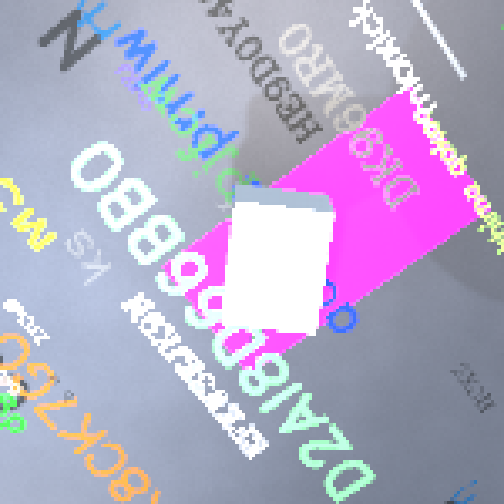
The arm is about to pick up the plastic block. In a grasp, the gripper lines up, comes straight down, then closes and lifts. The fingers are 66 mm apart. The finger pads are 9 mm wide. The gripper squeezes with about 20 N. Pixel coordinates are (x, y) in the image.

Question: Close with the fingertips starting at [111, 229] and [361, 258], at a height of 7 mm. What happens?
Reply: It's held firmly, and lifts cleanly.
